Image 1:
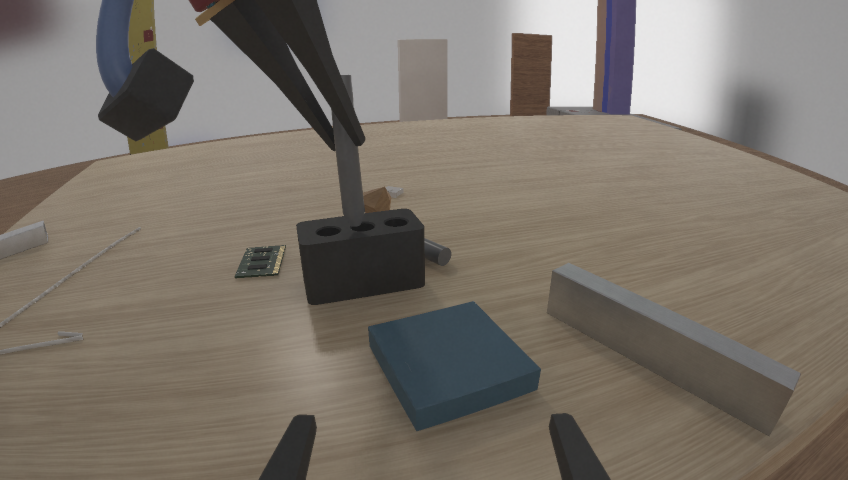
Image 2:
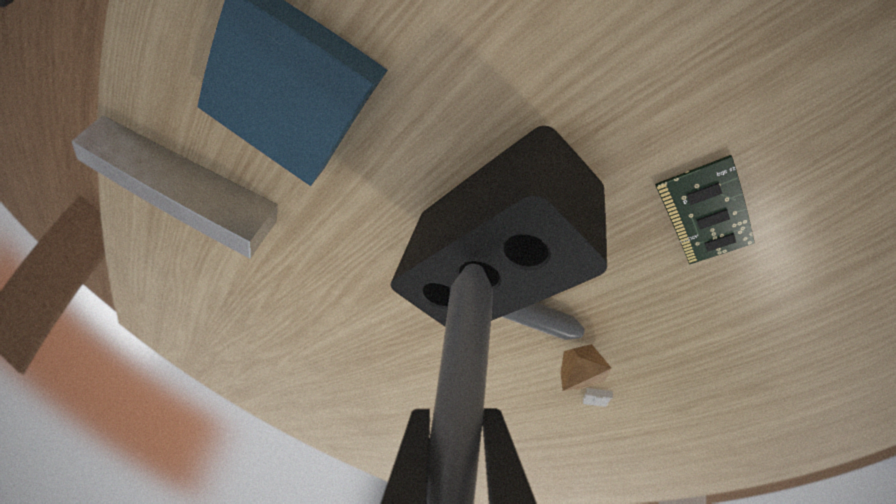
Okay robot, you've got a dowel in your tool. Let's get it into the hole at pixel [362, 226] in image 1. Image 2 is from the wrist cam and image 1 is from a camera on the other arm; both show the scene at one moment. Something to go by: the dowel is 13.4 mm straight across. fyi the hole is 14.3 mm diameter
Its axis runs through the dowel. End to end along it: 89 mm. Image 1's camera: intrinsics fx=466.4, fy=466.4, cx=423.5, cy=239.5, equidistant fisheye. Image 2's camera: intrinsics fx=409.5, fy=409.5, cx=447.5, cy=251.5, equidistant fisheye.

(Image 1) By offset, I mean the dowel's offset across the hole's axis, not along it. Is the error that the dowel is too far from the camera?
No

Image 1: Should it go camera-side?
No.

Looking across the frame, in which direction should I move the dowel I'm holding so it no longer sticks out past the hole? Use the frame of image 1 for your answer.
To the right.

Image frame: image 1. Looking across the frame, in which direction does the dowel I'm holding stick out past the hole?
To the left.

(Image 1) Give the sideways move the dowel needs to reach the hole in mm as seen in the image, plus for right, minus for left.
+4.3 mm

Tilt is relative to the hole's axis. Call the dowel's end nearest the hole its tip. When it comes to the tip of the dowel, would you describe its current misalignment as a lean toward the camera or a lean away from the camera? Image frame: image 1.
Toward

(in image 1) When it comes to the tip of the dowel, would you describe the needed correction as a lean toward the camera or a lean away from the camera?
Away

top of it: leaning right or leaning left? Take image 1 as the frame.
left
